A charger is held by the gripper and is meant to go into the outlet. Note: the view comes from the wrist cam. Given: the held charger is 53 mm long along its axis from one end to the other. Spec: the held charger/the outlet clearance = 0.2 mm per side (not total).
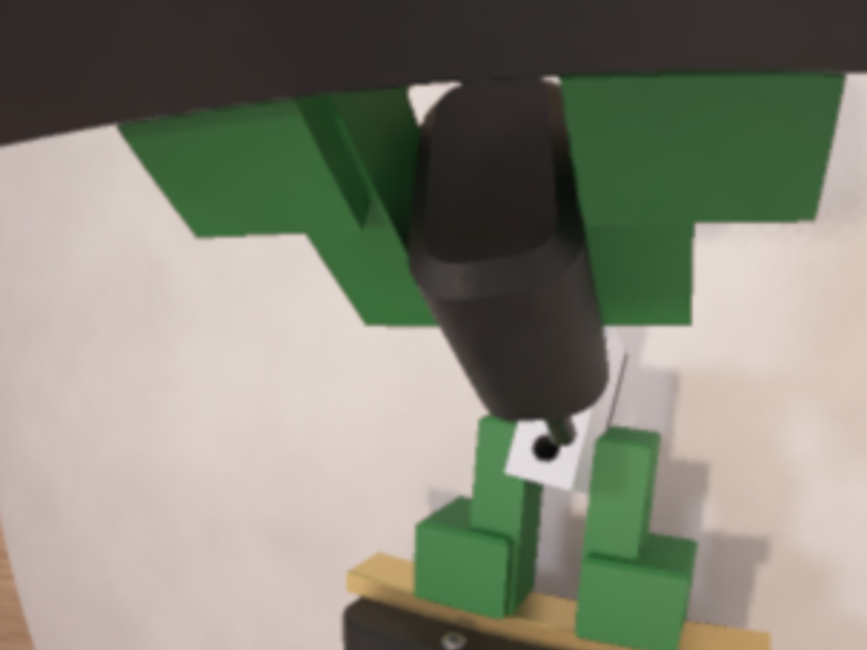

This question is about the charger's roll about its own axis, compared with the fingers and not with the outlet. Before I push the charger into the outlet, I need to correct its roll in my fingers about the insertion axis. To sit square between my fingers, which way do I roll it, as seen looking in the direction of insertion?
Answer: Clockwise

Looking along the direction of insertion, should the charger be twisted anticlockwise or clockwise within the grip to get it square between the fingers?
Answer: clockwise

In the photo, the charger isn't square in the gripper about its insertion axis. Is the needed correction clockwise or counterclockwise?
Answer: Clockwise

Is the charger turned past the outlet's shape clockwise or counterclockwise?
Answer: counterclockwise

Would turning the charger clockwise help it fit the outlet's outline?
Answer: Yes.

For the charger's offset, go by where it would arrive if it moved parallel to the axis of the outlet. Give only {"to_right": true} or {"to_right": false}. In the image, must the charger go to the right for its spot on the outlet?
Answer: {"to_right": false}

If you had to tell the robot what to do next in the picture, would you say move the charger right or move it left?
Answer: I'd say move it left.

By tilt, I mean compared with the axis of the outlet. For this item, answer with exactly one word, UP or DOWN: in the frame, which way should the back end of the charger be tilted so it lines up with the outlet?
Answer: DOWN

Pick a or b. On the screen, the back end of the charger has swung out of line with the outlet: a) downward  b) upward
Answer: b

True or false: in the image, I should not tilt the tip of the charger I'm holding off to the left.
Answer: True

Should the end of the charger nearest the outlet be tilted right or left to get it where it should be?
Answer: right
